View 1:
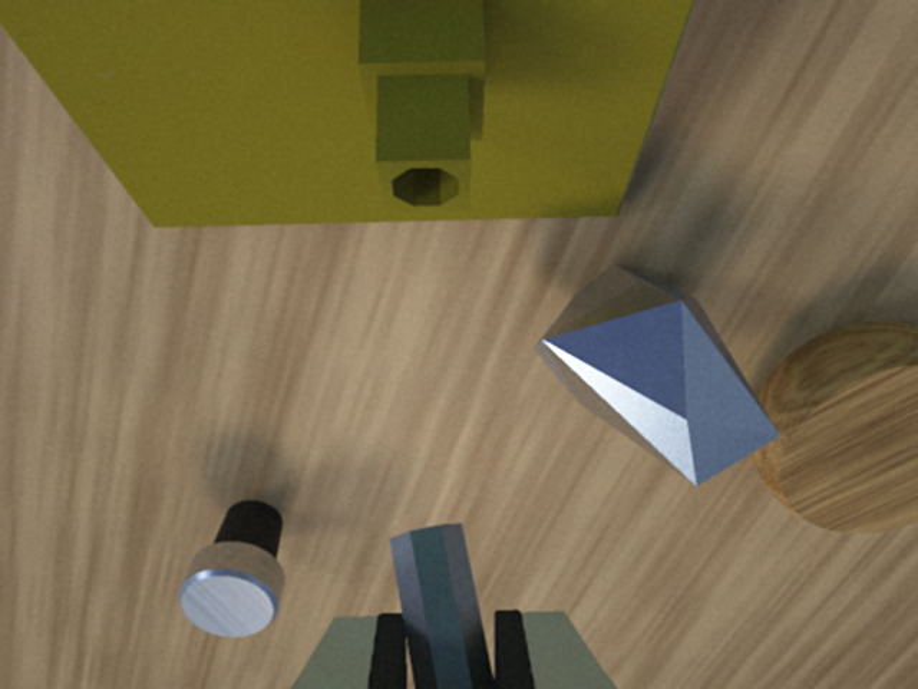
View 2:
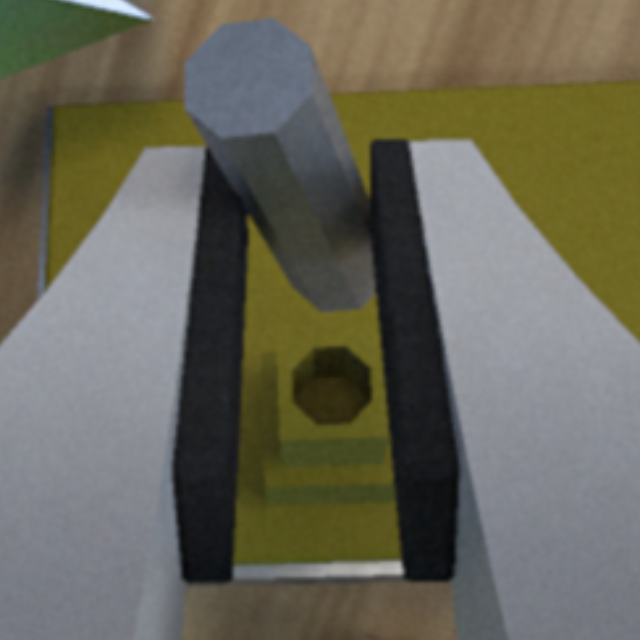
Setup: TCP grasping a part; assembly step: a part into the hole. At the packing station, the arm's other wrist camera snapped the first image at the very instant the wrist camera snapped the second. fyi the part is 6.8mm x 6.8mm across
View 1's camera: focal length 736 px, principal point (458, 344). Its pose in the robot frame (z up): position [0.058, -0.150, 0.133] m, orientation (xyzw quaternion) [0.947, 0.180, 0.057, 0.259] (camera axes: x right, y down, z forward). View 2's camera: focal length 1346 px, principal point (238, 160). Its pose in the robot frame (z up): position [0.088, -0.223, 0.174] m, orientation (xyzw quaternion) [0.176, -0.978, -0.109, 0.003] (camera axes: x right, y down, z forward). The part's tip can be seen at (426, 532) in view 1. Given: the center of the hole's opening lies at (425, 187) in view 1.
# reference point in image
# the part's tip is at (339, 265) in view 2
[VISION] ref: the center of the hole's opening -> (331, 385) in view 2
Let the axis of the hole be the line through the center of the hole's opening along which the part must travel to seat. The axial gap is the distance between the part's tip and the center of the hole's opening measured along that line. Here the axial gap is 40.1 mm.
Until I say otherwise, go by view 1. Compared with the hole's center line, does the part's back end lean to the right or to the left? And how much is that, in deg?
10° right
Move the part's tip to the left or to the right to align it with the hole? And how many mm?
0 mm
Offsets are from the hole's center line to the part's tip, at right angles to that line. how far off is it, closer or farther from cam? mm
closer, 2 mm
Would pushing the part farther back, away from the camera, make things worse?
No
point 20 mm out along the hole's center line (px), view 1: (427, 345)
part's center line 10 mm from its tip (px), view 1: (447, 644)
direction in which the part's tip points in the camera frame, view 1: [-0.20, -0.91, 0.36]
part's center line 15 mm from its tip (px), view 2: (297, 180)
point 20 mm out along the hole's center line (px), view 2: (333, 321)
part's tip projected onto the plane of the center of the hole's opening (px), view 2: (334, 409)
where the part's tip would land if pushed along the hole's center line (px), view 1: (423, 175)
